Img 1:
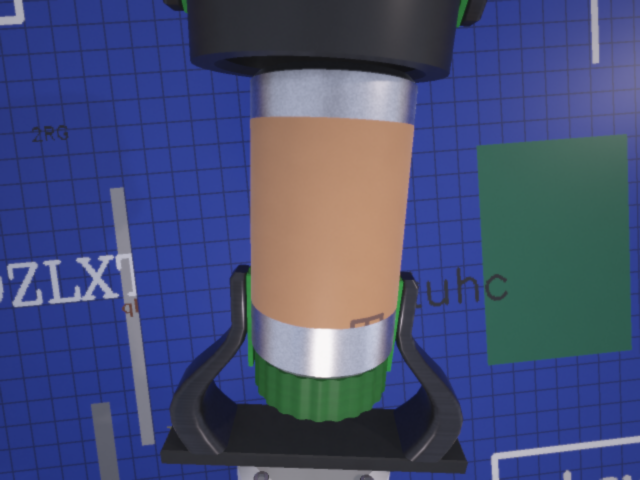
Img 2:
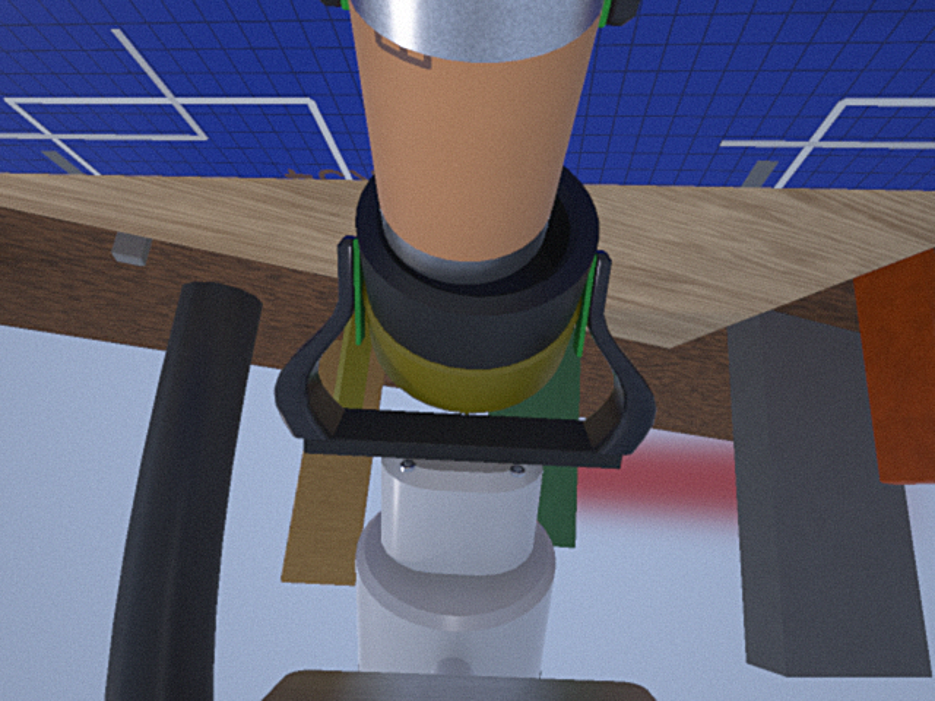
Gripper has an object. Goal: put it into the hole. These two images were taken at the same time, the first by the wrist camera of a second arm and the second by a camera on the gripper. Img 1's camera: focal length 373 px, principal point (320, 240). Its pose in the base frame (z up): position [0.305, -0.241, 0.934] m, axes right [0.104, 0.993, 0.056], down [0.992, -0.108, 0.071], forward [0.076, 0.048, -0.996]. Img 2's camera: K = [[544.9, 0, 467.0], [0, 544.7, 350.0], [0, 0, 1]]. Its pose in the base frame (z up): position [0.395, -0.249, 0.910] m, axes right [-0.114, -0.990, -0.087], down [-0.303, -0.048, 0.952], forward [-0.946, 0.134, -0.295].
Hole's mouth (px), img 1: (320, 72)
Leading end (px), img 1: (334, 78)
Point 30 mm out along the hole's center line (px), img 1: (315, 185)
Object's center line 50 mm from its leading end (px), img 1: (325, 265)
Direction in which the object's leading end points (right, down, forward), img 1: [0.04, -0.97, -0.24]
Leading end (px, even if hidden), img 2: (464, 221)
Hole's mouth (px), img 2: (478, 215)
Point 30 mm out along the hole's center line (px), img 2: (486, 115)
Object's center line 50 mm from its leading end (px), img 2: (473, 34)
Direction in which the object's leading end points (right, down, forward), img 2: [-0.04, 0.45, 0.89]
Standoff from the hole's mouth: 1.5 mm
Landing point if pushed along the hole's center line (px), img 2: (464, 225)
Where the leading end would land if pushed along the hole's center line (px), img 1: (334, 71)
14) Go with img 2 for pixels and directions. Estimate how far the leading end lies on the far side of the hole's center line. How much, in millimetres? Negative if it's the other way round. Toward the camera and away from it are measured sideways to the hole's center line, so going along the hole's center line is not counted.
-4.0
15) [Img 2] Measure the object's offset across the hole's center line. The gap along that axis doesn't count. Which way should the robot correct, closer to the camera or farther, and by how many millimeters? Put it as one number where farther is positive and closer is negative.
+4.0 mm
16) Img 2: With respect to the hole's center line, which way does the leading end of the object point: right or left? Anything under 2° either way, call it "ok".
ok
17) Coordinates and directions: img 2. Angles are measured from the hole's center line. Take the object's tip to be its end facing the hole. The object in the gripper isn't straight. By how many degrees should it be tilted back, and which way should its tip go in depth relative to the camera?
4°, tip toward the camera
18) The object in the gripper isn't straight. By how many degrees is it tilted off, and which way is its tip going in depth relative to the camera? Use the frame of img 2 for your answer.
4°, tip away from the camera
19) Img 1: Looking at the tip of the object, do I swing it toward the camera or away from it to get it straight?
Toward
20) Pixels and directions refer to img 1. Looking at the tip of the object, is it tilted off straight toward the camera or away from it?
Away
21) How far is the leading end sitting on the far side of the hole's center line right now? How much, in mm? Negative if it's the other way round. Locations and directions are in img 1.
-3.9
